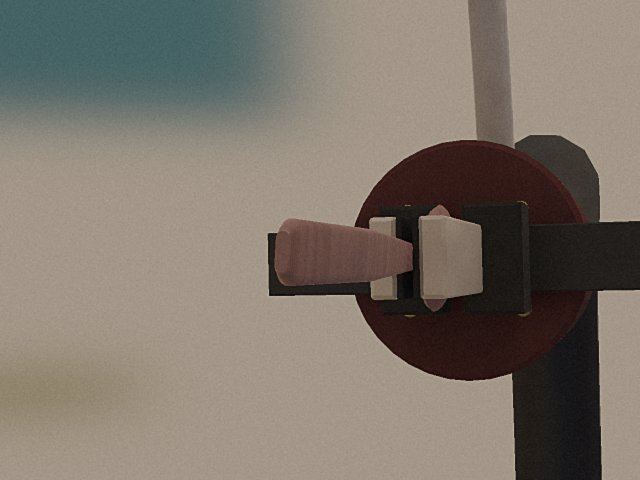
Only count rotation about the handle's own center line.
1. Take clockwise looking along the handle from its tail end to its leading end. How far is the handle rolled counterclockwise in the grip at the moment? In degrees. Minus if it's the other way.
5
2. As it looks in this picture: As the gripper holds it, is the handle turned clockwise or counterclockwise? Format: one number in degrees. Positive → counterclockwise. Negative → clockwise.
-5
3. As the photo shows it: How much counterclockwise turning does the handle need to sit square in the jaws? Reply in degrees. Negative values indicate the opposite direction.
5
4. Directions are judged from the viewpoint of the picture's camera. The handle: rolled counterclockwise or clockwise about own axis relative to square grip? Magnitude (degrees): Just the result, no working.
5° clockwise
